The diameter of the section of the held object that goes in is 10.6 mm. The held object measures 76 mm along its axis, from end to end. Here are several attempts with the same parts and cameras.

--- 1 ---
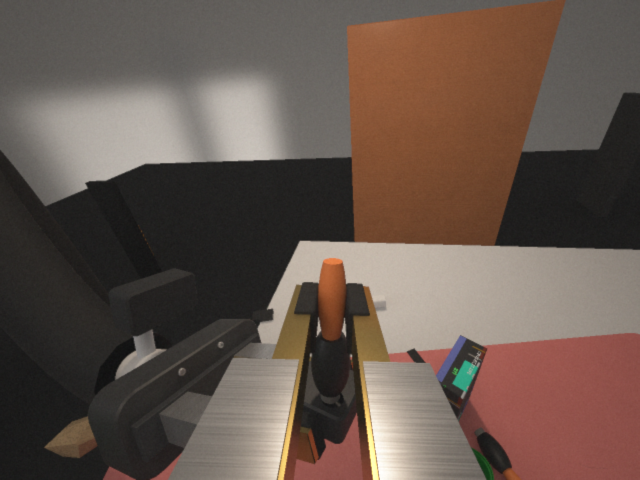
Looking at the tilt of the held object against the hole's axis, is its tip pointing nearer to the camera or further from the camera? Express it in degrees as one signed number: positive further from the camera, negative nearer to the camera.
-0.3
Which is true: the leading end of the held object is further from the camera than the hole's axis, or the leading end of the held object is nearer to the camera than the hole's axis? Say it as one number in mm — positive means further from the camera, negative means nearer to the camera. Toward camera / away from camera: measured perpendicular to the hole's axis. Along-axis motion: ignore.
0.9
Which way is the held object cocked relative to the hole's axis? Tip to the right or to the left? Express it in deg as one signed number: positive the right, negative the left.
2.2
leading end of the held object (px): [330, 396]

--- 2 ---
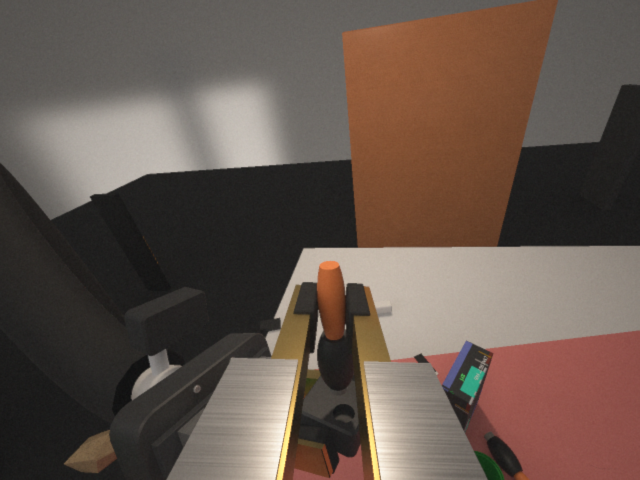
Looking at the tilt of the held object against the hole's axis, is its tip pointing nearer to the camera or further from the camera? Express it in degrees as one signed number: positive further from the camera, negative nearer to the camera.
7.0
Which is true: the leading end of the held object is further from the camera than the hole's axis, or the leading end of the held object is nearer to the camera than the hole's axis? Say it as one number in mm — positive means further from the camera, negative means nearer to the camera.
4.3
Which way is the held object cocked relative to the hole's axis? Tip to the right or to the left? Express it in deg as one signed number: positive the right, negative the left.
4.4
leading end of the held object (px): [338, 387]

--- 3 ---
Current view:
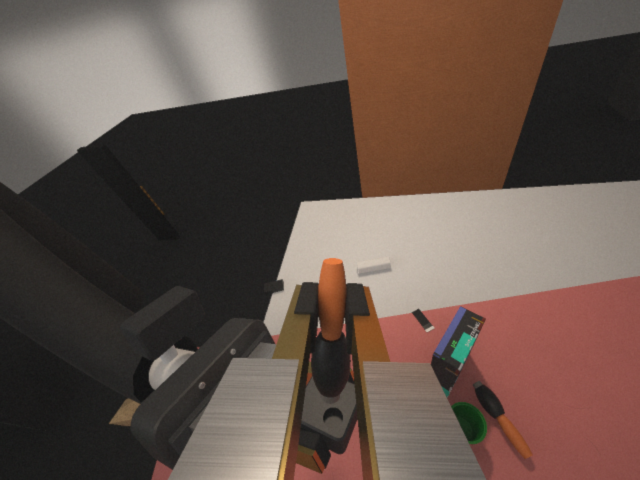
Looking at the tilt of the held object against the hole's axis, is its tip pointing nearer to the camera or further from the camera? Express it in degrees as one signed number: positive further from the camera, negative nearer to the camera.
-13.8
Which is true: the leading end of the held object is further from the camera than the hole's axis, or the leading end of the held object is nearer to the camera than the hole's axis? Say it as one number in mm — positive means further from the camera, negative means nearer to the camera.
-4.1
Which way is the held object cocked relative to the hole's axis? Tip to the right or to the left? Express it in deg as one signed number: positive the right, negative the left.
-5.2
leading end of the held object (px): [330, 396]

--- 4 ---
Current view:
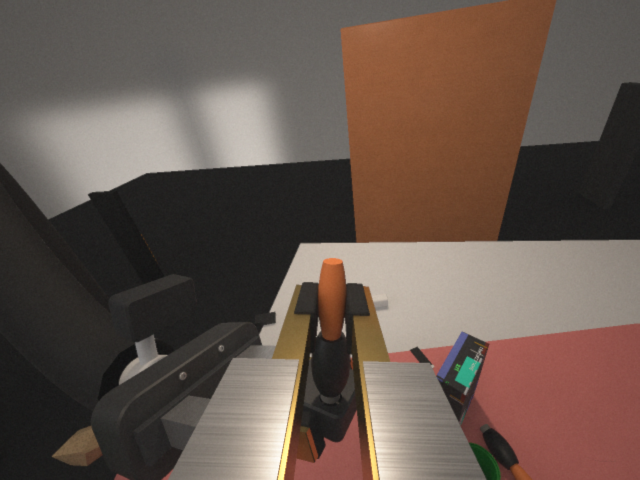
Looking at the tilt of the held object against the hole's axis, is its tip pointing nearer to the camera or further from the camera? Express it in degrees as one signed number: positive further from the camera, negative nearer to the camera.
0.0
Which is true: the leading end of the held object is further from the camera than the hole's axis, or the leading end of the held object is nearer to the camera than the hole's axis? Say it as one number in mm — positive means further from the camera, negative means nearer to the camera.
0.4
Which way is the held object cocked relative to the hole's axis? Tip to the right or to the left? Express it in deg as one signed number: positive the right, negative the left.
0.0
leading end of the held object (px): [330, 396]

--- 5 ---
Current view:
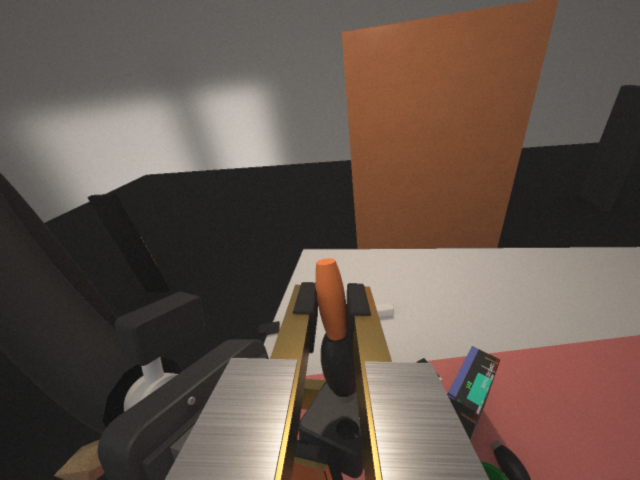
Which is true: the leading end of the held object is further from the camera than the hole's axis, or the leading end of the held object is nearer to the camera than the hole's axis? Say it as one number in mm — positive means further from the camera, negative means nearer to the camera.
8.6
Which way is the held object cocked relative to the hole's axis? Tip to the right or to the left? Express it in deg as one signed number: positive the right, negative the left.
8.8
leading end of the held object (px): [345, 395]
